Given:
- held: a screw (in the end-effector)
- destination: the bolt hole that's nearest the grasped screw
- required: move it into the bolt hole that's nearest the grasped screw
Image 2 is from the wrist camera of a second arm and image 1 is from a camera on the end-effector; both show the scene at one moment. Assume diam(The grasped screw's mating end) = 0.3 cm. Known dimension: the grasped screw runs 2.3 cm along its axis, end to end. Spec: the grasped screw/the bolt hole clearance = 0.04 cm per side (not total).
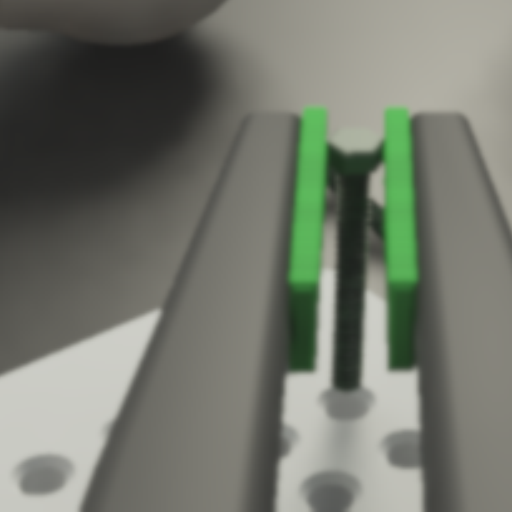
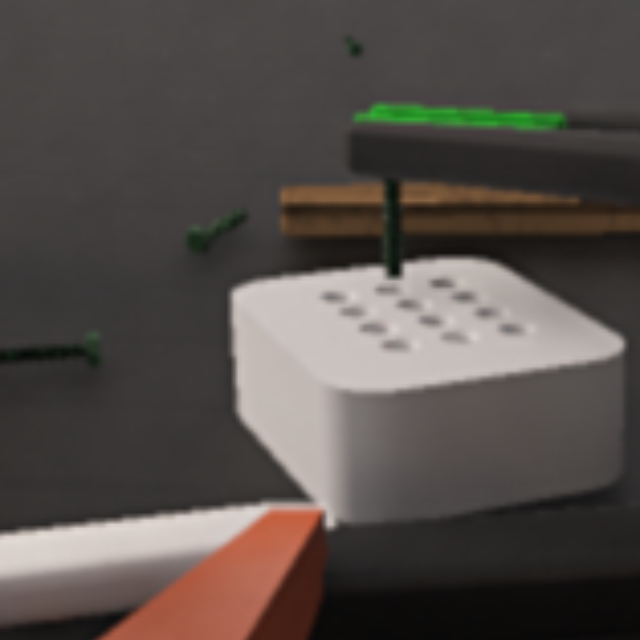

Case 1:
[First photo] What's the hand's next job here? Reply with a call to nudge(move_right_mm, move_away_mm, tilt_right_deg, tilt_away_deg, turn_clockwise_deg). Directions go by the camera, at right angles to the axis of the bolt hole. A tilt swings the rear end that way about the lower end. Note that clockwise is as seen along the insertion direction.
nudge(0.0, 0.2, -1, 0, 0)

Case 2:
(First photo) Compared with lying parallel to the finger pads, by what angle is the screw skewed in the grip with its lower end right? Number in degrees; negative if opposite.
-1
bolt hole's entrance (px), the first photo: (346, 401)
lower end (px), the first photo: (346, 383)
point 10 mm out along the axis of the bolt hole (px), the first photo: (348, 295)
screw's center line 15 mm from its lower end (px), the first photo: (352, 223)
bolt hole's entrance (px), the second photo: (393, 289)
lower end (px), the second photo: (394, 277)
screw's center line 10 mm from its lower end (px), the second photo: (392, 209)
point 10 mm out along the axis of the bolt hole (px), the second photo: (391, 222)
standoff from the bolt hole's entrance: 1.9 mm
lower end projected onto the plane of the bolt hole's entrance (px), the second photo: (394, 289)
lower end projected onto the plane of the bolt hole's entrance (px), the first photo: (346, 403)

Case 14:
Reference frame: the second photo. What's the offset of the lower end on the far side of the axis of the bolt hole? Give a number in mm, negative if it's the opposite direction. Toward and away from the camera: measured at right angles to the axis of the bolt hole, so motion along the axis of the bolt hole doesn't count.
-0.1
